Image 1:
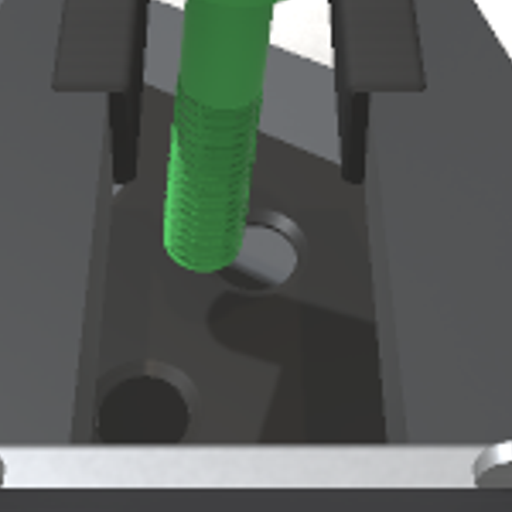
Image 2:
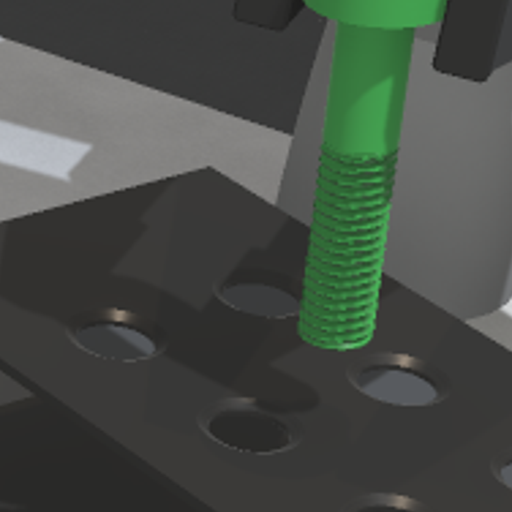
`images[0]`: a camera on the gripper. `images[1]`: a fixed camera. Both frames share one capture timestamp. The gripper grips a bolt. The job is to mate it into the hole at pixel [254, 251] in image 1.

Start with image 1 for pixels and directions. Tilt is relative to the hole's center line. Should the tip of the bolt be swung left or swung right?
It should be swung right.

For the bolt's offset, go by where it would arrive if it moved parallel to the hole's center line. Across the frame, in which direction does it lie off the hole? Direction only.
left

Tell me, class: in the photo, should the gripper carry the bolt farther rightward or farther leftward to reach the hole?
It should carry it farther rightward.

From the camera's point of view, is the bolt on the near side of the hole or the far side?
The near side.

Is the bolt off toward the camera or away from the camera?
toward the camera

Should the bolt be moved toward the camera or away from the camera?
away from the camera
